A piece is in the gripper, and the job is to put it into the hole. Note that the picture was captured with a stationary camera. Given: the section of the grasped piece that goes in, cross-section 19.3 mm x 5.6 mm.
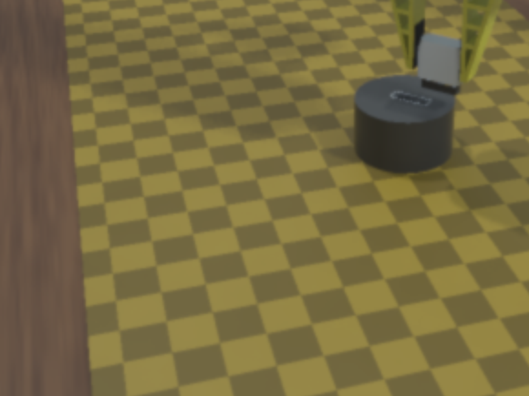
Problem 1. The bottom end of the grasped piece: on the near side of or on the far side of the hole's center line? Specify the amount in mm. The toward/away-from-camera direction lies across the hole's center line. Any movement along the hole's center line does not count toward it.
6.0 mm to the near side
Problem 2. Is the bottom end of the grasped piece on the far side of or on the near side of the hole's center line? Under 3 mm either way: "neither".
near side
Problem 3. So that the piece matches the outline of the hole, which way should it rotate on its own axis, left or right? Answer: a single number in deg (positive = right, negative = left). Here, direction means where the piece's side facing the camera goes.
0
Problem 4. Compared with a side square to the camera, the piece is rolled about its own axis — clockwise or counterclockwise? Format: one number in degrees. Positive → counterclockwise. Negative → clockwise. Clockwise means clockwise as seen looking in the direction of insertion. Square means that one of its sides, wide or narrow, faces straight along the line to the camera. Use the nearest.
-23
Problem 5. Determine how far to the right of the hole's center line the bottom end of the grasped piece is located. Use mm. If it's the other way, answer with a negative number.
14.9
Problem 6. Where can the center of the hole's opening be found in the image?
[410, 98]
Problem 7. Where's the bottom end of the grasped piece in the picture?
[440, 89]
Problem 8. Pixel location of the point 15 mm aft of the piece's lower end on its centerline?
[441, 62]
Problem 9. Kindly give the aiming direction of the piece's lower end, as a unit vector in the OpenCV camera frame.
[-0.02, 0.92, 0.39]
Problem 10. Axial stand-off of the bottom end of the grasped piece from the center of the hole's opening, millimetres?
8.9 mm
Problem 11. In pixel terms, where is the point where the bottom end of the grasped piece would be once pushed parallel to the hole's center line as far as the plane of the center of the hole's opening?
[439, 105]
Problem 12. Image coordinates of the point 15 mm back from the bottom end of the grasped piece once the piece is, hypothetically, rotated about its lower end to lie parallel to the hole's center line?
[441, 62]
